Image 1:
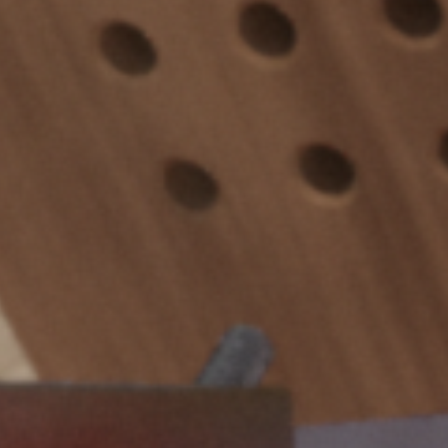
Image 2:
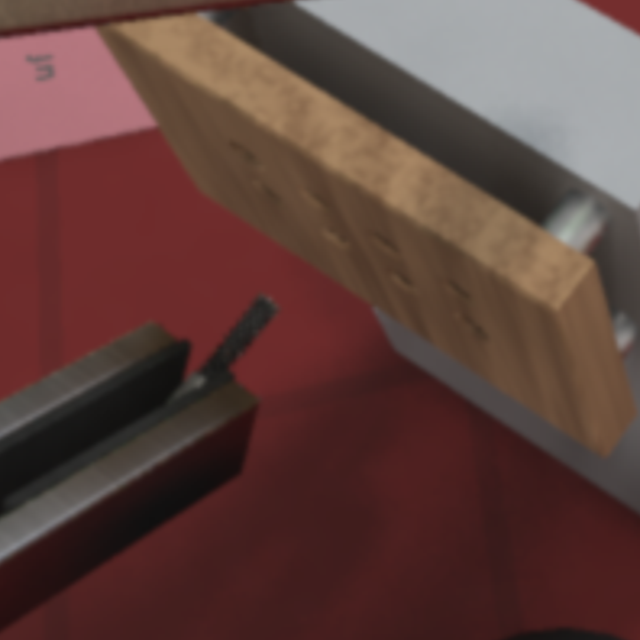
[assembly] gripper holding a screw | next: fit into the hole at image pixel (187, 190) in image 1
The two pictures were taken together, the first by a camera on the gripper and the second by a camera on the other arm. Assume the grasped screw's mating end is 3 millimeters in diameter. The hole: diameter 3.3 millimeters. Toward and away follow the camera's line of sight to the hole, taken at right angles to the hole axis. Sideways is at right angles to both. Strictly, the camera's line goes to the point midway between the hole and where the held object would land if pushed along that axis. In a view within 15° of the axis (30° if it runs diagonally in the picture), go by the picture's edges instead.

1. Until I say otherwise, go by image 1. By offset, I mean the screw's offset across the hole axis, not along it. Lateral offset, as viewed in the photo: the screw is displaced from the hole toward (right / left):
Right

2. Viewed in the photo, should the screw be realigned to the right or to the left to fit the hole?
Left
